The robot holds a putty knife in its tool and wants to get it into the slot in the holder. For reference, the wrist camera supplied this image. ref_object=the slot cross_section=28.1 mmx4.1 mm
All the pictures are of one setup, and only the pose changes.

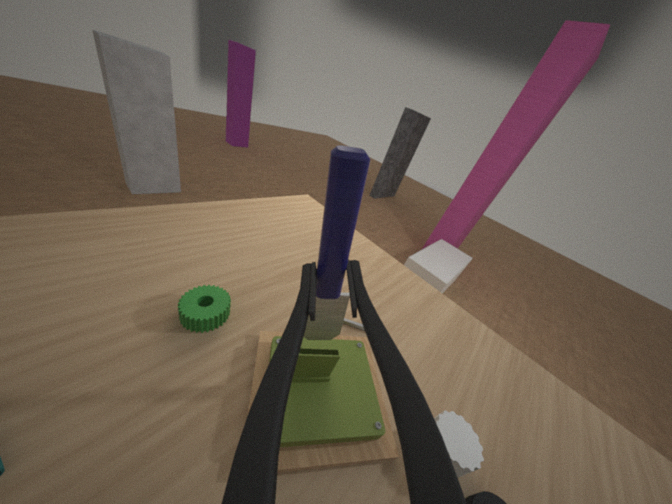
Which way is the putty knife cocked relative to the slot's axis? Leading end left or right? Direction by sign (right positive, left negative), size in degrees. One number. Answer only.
+8

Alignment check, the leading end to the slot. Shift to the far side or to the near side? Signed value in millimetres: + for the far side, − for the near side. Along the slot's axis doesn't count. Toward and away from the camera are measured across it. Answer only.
-0.7

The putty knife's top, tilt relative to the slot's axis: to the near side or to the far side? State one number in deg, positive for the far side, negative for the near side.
-5
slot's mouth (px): [319, 351]
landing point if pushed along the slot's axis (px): [315, 348]
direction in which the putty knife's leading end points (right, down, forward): [-0.14, 0.79, 0.59]

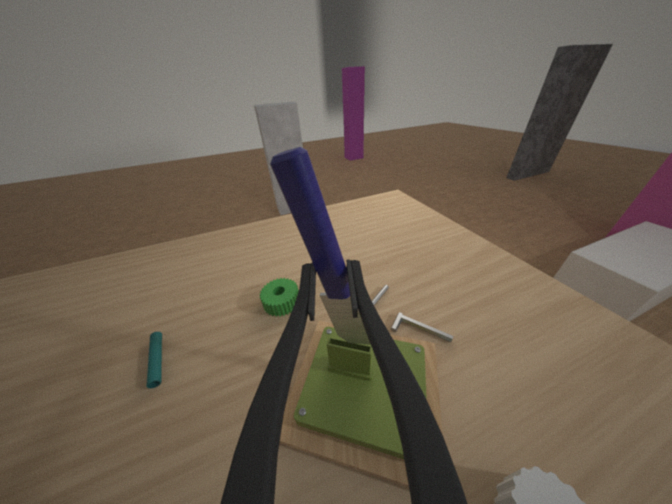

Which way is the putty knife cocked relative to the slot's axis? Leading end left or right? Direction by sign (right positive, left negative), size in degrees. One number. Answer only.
+13

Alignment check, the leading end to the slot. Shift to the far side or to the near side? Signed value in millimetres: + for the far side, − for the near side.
+0.9

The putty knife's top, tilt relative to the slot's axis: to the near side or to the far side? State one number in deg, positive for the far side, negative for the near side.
+3
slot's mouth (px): [349, 345]
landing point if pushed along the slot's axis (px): [359, 346]
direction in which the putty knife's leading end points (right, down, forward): [0.28, 0.81, 0.52]

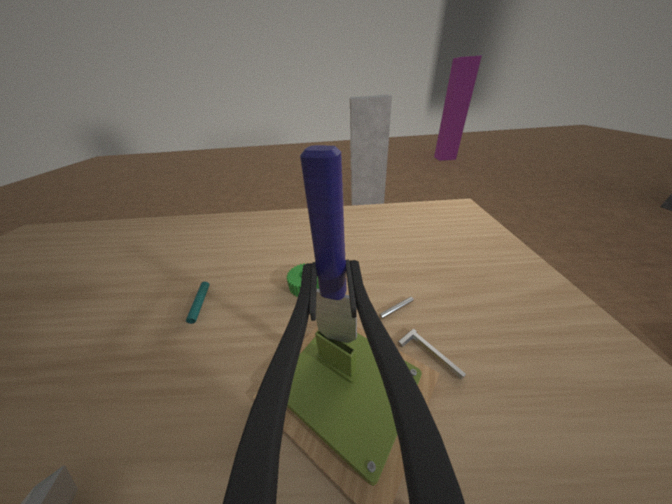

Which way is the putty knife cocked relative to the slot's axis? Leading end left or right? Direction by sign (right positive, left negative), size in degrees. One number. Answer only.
0

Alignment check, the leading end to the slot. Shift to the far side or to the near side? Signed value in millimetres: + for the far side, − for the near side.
-0.6

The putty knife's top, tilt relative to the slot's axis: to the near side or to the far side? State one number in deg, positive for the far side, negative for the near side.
0
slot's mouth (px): [334, 341]
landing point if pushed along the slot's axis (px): [337, 339]
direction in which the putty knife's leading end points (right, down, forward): [0.06, 0.80, 0.60]
